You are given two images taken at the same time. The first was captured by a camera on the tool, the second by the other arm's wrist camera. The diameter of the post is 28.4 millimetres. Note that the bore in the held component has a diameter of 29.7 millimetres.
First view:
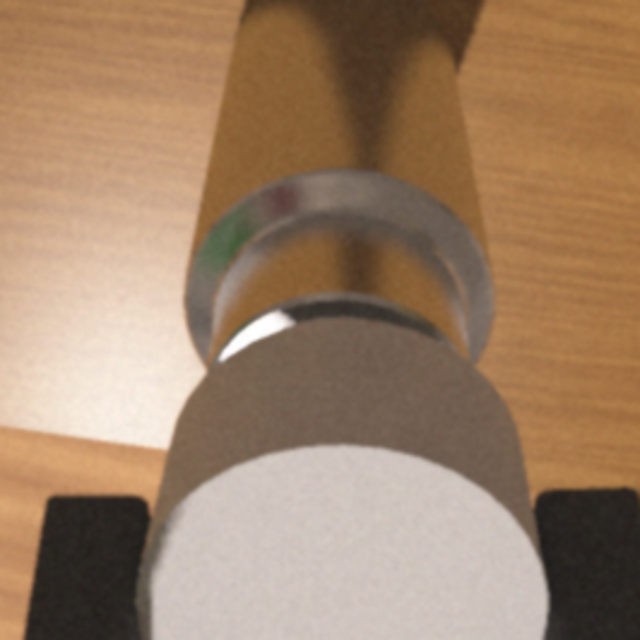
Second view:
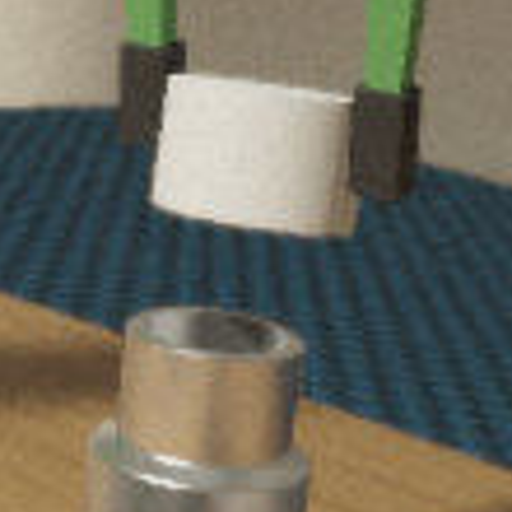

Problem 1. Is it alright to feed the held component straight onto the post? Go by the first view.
Not yet. Swing the held component's back end 5° away from the viewer, pivoting on its leading end. Shift the held component 1 mm to the left and 6 mm away from the viewer. Then guide it straight on.
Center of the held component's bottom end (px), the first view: (345, 475)
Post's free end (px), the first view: (338, 411)
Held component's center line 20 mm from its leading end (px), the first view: (341, 615)
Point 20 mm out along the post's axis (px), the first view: (337, 538)
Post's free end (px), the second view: (216, 331)
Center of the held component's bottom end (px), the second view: (252, 215)
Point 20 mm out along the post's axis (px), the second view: (231, 207)
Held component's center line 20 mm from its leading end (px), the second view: (271, 90)
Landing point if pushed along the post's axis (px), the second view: (239, 326)
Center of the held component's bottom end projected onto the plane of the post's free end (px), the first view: (345, 364)
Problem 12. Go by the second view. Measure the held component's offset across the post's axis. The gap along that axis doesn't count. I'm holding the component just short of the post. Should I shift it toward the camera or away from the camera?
I should shift it toward the camera.
